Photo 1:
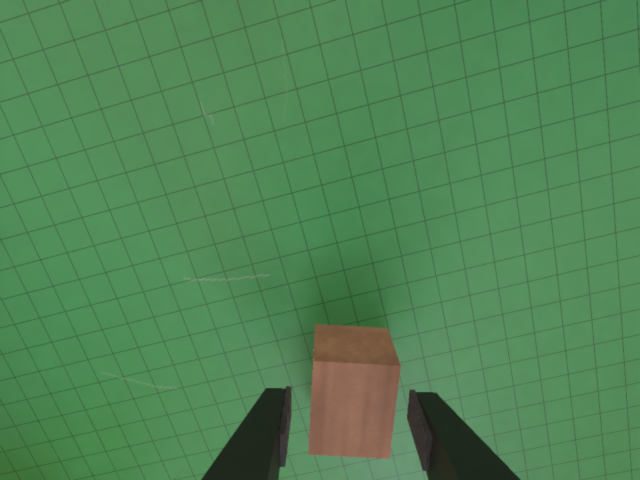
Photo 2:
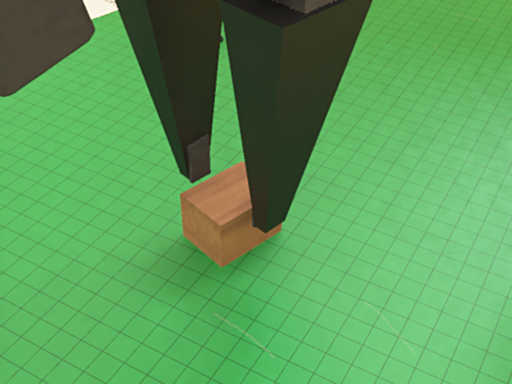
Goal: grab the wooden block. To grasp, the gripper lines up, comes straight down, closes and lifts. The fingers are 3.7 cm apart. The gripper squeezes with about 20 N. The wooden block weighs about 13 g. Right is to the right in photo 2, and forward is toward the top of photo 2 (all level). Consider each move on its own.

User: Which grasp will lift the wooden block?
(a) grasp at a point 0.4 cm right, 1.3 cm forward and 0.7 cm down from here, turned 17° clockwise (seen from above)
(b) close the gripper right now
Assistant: (b)

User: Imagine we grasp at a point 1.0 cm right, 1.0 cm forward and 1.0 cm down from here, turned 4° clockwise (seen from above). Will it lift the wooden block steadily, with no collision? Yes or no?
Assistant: Yes

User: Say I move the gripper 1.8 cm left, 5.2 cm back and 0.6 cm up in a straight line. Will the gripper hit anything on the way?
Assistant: Yes.

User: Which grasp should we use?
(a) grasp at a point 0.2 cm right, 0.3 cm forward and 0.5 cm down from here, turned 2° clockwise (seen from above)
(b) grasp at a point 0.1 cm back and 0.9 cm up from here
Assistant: (a)

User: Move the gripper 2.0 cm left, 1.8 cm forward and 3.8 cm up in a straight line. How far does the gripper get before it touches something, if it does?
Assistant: All the way

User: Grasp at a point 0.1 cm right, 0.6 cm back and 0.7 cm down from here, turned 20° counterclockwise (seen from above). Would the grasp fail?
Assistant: Yes
